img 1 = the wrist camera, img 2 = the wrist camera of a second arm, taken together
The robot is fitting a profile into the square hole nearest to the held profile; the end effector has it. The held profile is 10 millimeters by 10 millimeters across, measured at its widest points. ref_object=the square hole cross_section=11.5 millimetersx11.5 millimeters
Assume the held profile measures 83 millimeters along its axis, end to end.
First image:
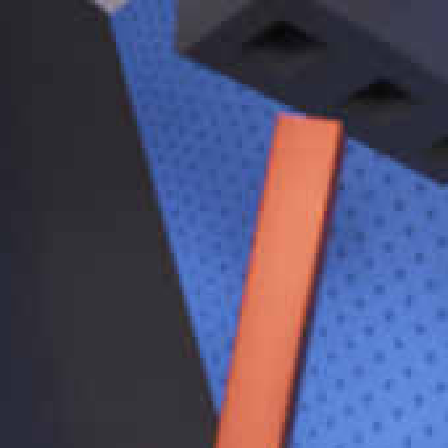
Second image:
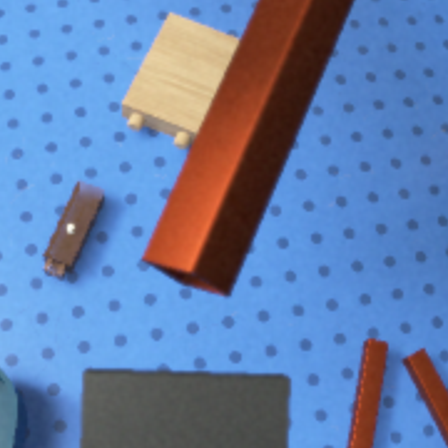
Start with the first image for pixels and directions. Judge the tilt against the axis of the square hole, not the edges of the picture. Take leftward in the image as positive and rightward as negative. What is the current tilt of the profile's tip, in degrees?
-12°
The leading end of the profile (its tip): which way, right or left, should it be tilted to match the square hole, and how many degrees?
Left, 12°
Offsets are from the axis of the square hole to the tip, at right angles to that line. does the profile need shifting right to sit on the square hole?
no
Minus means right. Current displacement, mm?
-4.1 mm
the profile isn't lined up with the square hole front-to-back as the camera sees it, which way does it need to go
forward, toward the camera
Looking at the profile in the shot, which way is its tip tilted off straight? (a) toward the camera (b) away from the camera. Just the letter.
a
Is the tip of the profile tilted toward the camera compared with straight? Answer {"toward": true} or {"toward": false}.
{"toward": true}
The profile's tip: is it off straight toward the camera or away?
Toward, by 18°.
